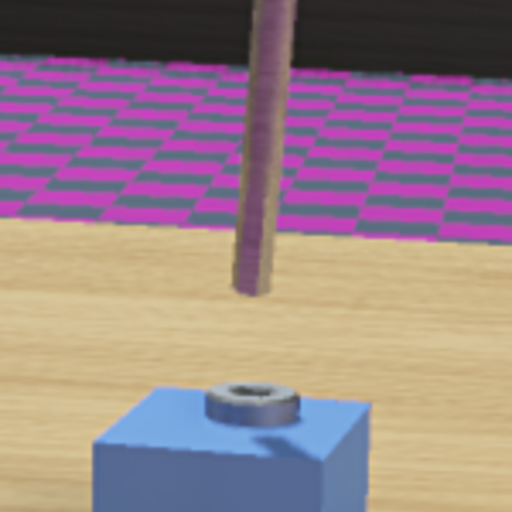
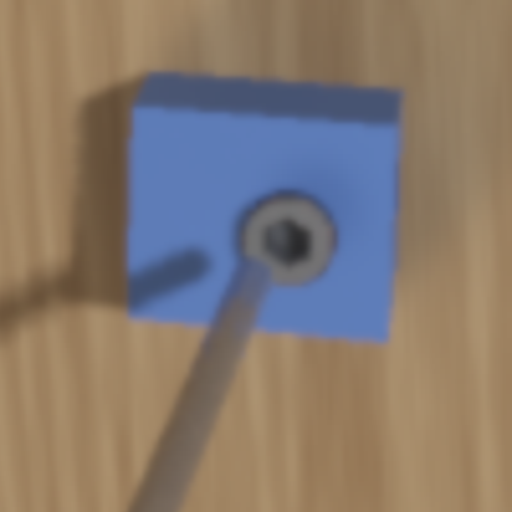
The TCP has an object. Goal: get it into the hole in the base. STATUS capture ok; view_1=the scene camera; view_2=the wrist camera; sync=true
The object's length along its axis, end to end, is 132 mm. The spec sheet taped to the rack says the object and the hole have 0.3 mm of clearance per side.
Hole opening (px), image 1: (252, 390)
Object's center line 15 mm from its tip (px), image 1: (263, 139)
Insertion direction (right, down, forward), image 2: [0.23, -0.15, 0.96]
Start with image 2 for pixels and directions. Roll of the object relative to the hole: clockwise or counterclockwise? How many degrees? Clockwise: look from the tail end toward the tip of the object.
Can't tell exactly from this view: somewhere between 13 deg clockwise and 17 deg counterclockwise. I'd look again from closer, or from another side.
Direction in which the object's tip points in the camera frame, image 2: [0.29, -0.21, 0.93]
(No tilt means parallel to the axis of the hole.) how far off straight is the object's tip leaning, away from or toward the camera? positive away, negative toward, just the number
-5°
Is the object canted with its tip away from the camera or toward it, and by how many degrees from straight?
Tip toward the camera, 5°
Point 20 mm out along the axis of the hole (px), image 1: (258, 186)
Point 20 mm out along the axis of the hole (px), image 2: (268, 313)
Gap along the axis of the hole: 10.1 mm
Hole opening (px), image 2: (287, 243)
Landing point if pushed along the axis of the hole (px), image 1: (247, 395)
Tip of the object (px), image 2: (254, 274)
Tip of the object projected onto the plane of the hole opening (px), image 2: (264, 240)
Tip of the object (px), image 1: (250, 292)
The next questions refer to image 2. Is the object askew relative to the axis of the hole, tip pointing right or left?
Right
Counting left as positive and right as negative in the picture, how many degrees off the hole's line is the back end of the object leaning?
3°
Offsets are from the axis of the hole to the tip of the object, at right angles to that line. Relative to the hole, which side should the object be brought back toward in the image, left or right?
Right
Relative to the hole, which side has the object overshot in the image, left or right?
Left
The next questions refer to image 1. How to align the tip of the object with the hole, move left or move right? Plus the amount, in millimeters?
0.5 mm right
